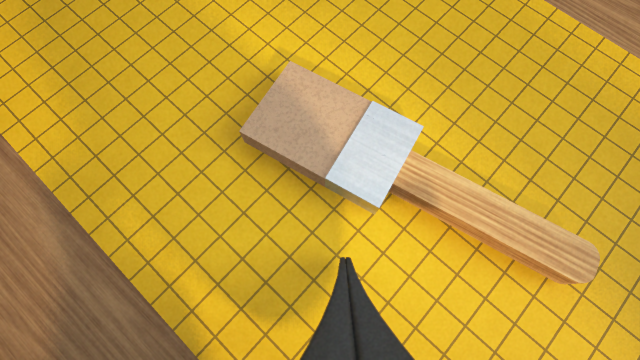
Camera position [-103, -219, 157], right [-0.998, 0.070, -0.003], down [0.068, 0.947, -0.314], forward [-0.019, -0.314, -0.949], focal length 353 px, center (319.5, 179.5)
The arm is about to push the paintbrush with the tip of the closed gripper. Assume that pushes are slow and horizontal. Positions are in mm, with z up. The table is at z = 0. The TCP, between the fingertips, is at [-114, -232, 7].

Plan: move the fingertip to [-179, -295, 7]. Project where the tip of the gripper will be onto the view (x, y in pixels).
[469, 115]

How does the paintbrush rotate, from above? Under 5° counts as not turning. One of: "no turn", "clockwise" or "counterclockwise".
counterclockwise

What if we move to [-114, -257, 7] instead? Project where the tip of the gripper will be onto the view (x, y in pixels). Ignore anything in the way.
[339, 203]

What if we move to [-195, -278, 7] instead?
[511, 146]
